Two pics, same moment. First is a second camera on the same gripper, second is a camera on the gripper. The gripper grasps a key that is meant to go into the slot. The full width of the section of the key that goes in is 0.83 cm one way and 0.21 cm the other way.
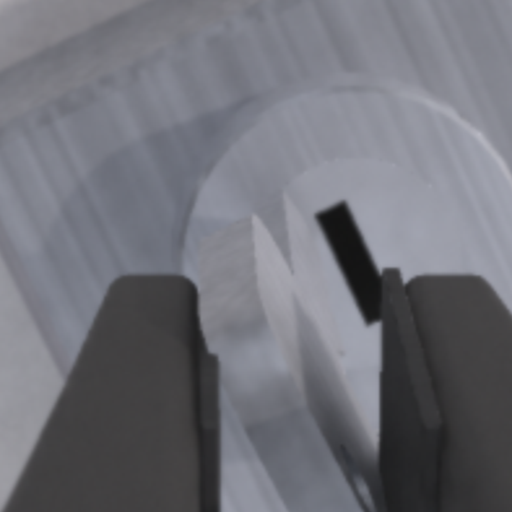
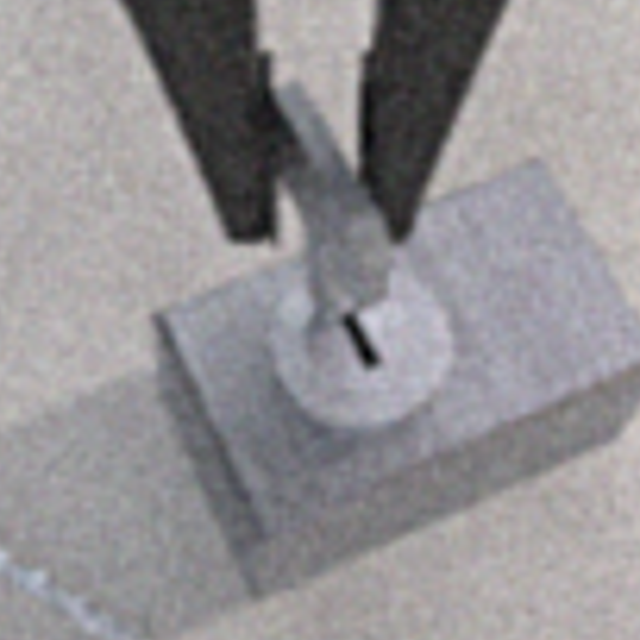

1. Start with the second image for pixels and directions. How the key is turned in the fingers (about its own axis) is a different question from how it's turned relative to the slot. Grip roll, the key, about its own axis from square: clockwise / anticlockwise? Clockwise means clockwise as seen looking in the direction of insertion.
Anticlockwise
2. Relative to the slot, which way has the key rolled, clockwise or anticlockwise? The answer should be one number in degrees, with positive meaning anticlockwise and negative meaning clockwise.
2
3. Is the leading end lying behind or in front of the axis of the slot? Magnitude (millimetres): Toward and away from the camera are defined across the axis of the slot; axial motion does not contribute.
1.3 mm behind
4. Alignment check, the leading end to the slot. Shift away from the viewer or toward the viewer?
Toward
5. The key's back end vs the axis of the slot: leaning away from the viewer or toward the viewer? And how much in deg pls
5° toward
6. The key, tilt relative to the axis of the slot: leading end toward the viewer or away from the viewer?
Away
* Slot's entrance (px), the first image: (356, 263)
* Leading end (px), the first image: (294, 237)
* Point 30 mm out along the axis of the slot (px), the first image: (422, 378)
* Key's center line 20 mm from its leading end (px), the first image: (307, 332)
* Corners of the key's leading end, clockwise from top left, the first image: (271, 228), (300, 214), (317, 246), (288, 260)
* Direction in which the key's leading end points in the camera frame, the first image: [0.00, -0.24, 0.97]
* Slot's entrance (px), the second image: (359, 339)
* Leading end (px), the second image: (327, 320)
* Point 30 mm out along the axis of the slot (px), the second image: (380, 233)
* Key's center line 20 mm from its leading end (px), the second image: (327, 263)
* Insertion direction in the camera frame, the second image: [-0.05, 0.46, 0.89]
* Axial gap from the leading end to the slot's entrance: 1.2 mm
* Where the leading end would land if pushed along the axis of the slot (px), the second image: (326, 324)
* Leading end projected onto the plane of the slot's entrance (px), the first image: (292, 233)
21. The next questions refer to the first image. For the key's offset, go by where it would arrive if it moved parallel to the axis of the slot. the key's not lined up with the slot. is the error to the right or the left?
to the left
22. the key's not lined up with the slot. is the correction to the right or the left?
to the right
